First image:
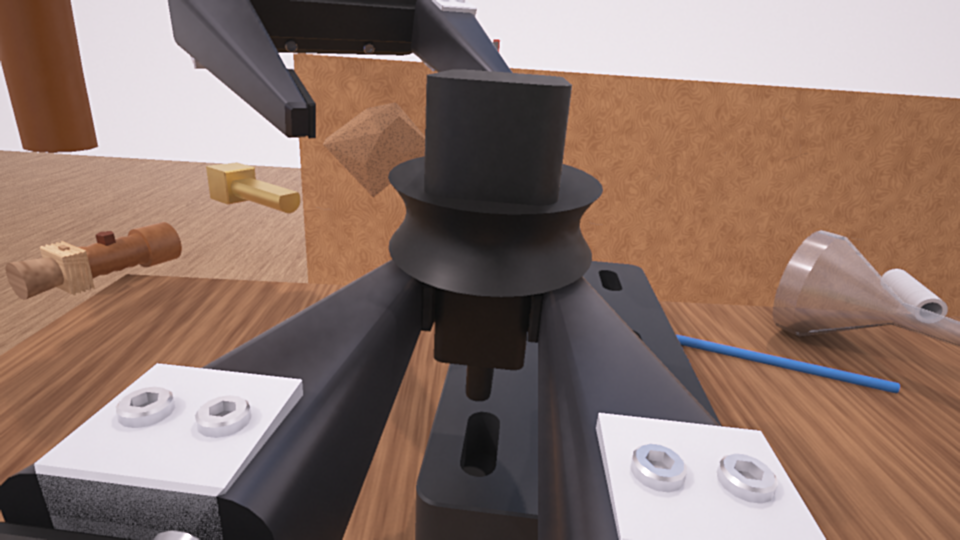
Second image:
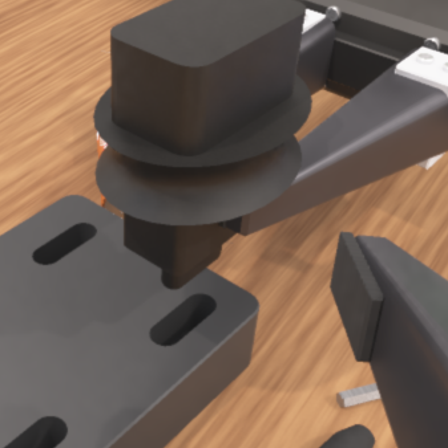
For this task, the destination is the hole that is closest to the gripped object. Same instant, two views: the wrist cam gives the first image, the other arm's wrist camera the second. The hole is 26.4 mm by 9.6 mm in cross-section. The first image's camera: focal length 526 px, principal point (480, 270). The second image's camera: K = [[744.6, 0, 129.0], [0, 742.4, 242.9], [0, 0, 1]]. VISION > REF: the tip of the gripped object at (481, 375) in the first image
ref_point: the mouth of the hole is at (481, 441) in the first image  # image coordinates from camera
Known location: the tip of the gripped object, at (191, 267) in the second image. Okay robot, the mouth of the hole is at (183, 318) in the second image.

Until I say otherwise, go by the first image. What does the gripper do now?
Move the gripped object 1.4 mm right. Then guide it straight in.

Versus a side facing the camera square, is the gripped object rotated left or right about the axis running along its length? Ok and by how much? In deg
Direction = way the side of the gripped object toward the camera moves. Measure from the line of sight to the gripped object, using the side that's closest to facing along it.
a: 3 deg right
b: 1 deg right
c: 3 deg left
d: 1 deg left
c

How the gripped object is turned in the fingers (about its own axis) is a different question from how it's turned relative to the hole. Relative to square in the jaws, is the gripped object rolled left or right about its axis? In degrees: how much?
0 deg

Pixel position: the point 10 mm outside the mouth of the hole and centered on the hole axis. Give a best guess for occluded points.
(483, 411)

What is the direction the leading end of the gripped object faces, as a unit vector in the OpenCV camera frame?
[-0.06, 0.92, 0.39]

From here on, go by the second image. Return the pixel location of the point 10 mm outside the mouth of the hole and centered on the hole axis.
(185, 295)

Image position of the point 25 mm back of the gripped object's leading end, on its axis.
(197, 197)

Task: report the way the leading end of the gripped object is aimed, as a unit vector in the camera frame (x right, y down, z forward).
[0.00, 0.76, 0.65]

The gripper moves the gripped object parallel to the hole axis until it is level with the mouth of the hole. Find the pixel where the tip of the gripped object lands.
(187, 320)

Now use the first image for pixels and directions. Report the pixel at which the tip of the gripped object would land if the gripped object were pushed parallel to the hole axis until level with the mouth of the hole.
(476, 441)
